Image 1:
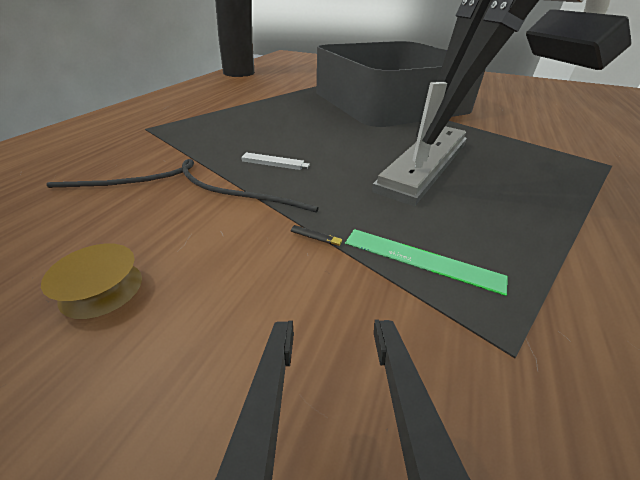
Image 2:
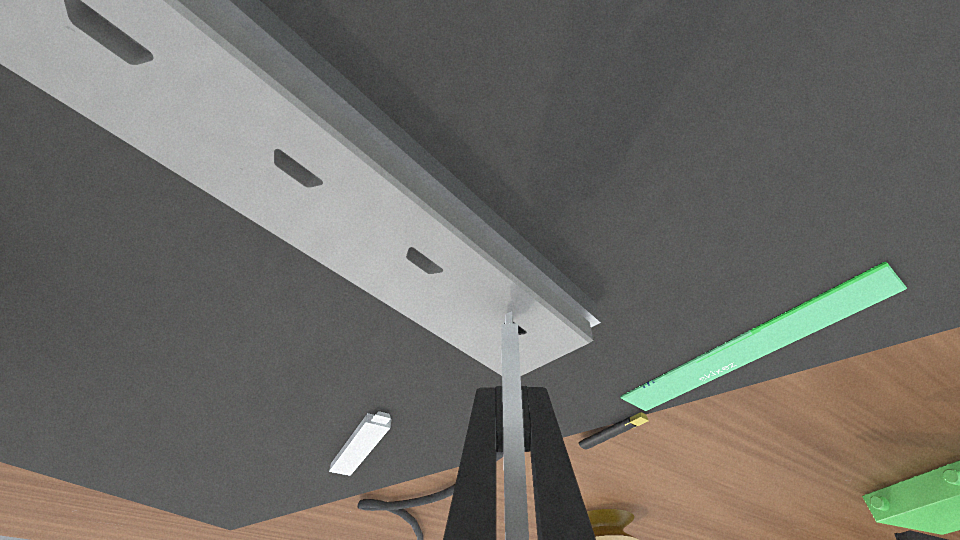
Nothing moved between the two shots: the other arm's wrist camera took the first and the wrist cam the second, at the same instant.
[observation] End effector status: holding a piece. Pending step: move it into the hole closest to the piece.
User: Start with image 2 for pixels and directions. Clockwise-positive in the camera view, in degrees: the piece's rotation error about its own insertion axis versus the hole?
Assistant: 41°
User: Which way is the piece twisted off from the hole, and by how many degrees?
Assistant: Clockwise, 41°
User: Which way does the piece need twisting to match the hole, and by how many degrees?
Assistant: Counterclockwise, 41°
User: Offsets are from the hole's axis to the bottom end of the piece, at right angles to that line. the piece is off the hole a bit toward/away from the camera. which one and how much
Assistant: toward, 7 mm
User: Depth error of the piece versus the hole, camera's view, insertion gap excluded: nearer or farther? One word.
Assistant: nearer
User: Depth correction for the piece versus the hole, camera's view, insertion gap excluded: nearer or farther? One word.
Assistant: farther
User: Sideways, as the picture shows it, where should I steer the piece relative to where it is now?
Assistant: Further right
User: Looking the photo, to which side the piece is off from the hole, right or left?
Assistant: Left
